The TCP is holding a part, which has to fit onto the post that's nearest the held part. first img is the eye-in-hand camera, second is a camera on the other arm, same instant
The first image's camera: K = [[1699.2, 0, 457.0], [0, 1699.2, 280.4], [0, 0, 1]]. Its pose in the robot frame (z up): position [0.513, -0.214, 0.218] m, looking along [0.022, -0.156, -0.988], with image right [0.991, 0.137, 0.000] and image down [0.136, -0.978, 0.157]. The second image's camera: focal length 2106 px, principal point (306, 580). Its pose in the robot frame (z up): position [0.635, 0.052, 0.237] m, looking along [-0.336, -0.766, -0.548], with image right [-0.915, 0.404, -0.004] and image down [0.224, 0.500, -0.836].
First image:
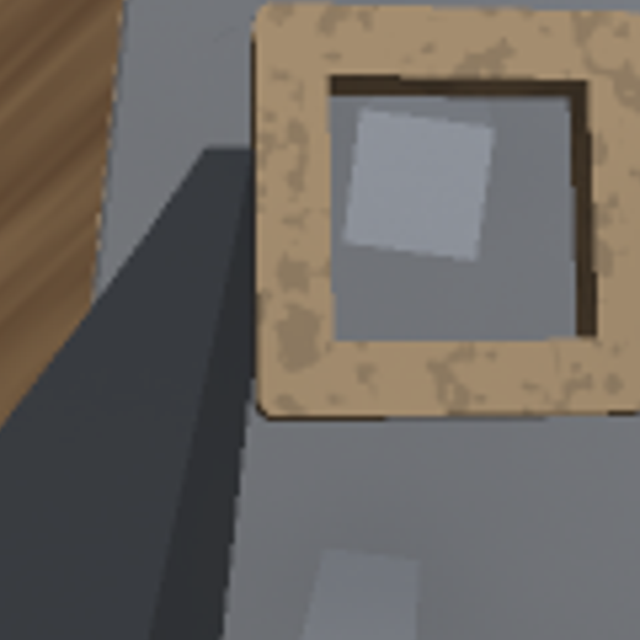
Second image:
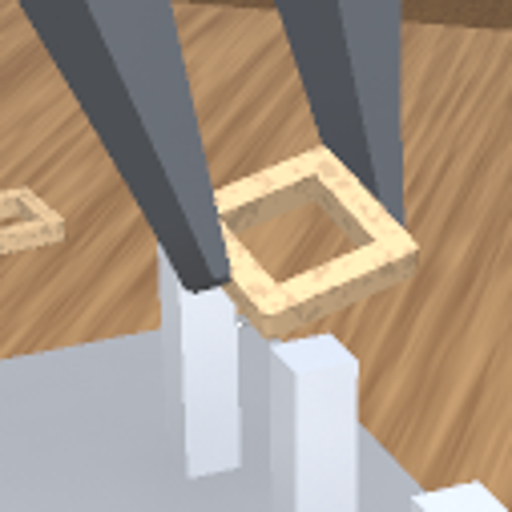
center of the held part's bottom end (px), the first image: (449, 221)
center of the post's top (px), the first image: (418, 185)
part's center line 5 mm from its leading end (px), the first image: (462, 209)
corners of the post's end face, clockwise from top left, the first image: (360, 109), (494, 127), (475, 260), (343, 242)
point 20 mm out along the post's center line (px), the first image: (412, 214)
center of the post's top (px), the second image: (313, 353)
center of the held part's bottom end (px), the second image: (296, 254)
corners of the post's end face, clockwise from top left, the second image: (269, 345), (330, 333), (357, 361), (295, 374)
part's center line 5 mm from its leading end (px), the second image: (296, 231)
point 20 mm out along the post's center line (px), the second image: (313, 239)
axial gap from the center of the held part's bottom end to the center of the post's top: 17.7 mm
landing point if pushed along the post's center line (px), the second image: (297, 355)
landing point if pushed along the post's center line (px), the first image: (450, 195)
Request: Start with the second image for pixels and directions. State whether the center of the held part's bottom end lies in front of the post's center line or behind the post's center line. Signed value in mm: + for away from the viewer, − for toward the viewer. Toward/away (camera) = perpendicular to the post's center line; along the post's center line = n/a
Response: -0.7
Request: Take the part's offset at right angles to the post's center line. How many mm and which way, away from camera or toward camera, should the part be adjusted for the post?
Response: 0.7 mm away from the camera.
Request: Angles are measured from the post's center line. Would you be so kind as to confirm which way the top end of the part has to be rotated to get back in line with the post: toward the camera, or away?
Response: Away
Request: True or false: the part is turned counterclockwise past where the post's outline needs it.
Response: True
